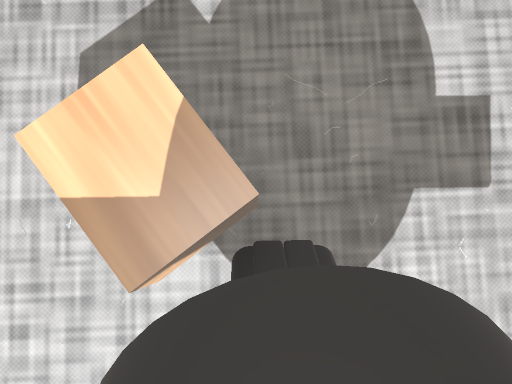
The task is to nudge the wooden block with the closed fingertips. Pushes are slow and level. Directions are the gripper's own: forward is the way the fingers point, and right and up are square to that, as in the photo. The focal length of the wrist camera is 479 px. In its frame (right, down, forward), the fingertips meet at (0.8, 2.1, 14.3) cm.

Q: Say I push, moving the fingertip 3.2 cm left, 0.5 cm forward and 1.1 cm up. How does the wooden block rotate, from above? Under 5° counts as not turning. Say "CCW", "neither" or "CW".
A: CW

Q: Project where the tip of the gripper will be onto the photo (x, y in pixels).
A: (174, 223)

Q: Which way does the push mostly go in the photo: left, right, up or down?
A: left

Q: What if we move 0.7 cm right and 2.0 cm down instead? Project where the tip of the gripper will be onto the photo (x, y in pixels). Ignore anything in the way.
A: (303, 317)

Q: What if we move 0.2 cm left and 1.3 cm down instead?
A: (277, 299)

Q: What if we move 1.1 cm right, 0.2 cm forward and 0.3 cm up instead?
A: (318, 249)
